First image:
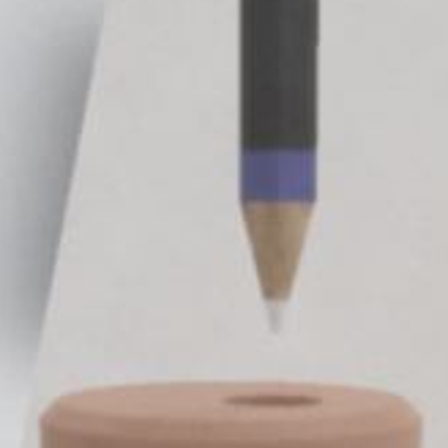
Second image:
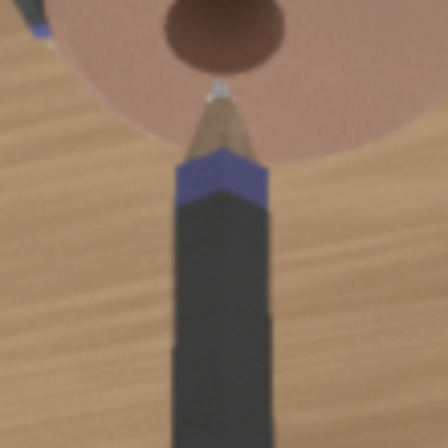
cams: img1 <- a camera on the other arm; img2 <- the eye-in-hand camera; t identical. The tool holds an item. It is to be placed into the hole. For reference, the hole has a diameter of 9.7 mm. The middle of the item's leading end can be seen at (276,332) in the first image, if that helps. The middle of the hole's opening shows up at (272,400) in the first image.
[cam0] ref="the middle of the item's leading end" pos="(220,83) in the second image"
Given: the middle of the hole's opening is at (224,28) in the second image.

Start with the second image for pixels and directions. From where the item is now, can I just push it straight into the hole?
Yes. It's lined up and straight, so guide it straight in.
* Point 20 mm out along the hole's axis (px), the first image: (274,180)
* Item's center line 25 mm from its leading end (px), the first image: (278,48)
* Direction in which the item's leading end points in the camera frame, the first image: [0.00, 0.97, 0.25]
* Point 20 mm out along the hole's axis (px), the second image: (224,203)
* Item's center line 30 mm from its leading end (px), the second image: (221,366)
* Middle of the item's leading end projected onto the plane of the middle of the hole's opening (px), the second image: (220,29)
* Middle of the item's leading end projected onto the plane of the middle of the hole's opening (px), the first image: (275,401)
